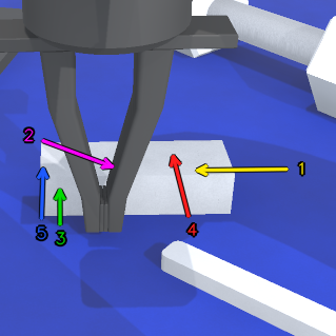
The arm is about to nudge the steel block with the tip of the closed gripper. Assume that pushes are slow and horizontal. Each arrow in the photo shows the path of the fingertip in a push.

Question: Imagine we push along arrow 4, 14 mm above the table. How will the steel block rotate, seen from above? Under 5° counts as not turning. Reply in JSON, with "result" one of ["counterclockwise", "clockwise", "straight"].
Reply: {"result": "counterclockwise"}
